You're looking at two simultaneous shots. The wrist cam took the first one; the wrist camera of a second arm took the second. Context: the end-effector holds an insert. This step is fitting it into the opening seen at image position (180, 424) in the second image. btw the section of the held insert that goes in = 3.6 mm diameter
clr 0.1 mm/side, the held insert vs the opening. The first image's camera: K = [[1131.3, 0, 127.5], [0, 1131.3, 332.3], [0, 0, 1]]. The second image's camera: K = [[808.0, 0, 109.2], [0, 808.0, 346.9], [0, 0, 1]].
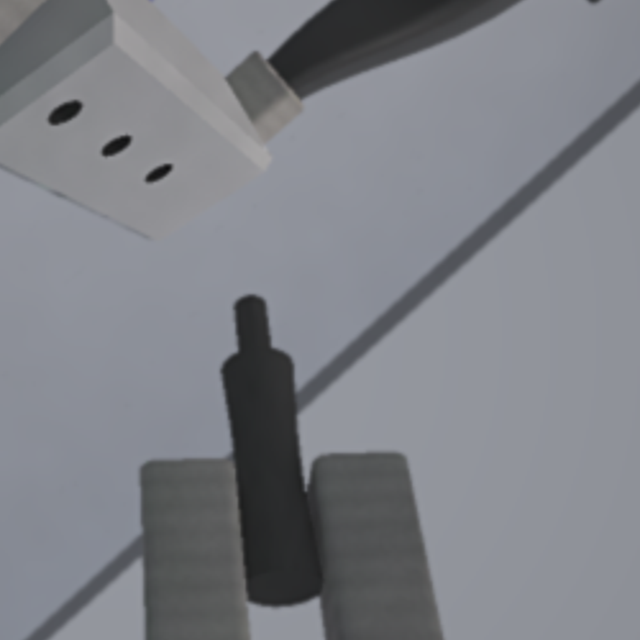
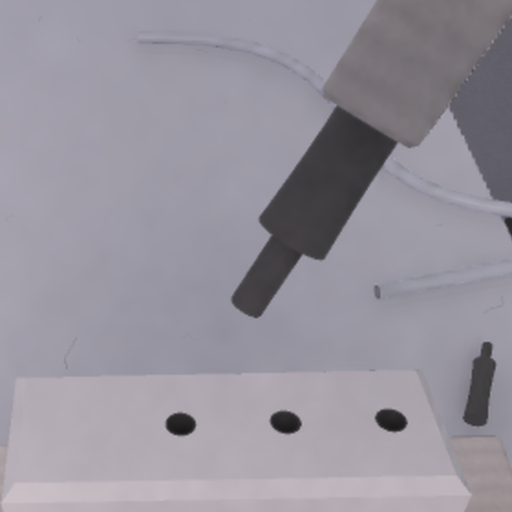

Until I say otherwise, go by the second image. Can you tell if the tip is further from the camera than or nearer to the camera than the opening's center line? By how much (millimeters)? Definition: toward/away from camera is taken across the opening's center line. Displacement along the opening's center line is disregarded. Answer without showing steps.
2.0 mm nearer
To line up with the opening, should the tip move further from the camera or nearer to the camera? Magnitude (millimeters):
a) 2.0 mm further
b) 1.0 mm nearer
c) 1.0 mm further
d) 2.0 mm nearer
a
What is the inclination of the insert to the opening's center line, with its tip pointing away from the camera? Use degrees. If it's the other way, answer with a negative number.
-18.4
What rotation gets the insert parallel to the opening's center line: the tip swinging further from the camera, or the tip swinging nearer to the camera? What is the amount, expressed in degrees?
18.4 degrees further
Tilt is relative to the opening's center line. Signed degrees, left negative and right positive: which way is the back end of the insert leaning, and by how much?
+26.6°
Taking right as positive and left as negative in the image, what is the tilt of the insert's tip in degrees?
-26.6°
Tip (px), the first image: (249, 304)
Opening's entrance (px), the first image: (159, 173)
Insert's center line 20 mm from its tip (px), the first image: (267, 461)
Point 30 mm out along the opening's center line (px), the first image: (280, 389)
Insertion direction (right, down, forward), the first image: [-0.45, -0.85, 0.28]
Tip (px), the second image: (245, 307)
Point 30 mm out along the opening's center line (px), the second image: (189, 224)
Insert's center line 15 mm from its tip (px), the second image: (328, 182)
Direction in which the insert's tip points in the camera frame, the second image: [-0.46, 0.78, 0.44]
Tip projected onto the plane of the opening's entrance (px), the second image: (230, 440)
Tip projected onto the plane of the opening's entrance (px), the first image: (160, 147)
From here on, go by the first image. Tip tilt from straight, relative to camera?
27.0° away from the camera.
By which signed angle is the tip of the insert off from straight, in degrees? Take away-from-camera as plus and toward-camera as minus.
+27.0°
